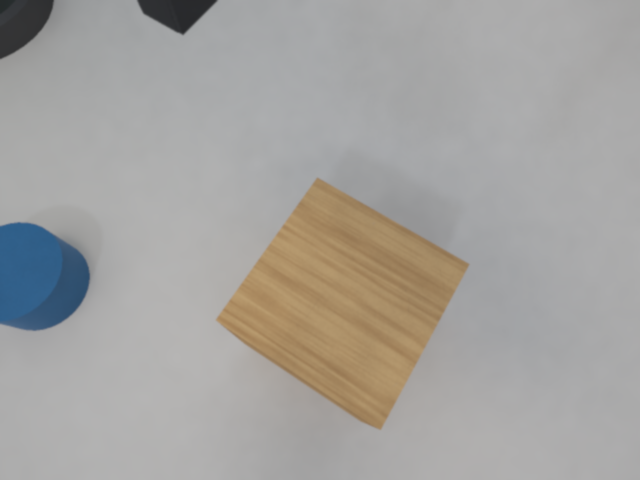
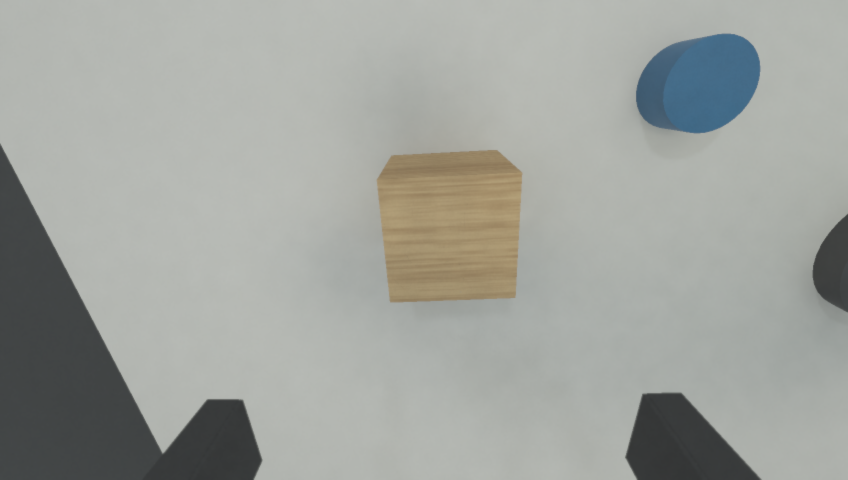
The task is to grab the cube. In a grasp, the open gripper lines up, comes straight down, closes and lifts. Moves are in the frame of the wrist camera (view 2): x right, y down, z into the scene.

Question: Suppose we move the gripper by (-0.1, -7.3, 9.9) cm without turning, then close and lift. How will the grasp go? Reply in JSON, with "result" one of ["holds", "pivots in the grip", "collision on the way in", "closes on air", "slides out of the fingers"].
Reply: {"result": "holds"}

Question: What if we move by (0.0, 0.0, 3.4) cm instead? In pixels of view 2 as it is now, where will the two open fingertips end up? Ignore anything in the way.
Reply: (300, 378) and (573, 373)

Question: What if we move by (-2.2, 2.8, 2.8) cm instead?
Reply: (228, 469) and (512, 467)

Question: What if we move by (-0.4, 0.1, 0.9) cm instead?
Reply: (255, 416) and (598, 412)
